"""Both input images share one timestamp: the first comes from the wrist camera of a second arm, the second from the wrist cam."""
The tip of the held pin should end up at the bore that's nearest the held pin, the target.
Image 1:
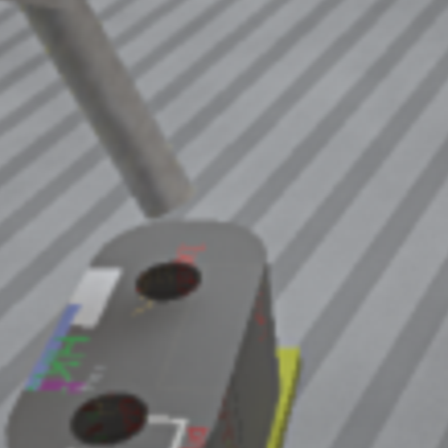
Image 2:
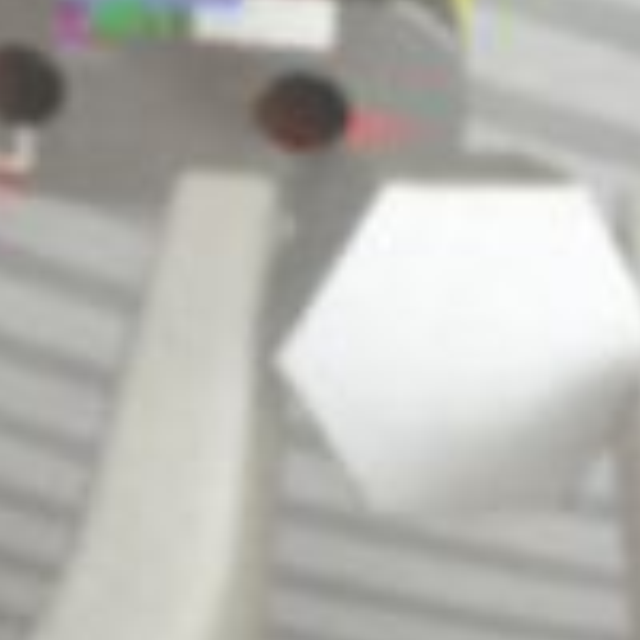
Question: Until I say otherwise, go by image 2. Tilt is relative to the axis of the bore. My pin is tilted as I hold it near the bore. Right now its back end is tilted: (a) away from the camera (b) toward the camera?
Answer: b
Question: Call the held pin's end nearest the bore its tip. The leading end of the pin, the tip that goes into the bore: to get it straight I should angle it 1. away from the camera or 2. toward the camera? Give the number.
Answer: 2
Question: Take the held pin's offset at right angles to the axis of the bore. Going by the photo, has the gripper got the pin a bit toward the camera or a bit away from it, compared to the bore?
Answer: A bit away from the camera, 1.4 mm.
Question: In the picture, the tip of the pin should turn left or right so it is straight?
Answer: right
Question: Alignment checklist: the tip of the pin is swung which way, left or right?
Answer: left
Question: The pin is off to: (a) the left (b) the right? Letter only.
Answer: b
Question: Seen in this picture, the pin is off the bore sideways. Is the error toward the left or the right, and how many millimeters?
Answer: Toward the right, 2.8 mm
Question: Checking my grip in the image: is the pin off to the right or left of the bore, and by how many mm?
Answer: Right, 2.8 mm
